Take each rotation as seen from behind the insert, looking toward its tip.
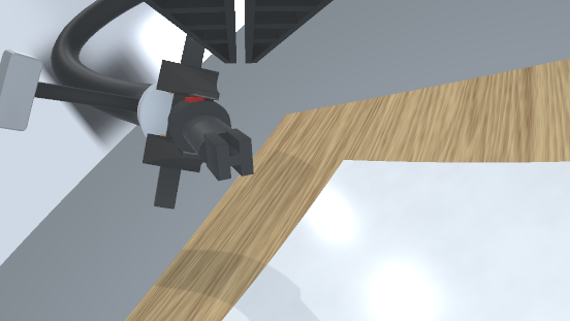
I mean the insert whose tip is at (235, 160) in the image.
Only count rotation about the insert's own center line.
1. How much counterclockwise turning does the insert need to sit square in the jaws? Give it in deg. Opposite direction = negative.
18.9
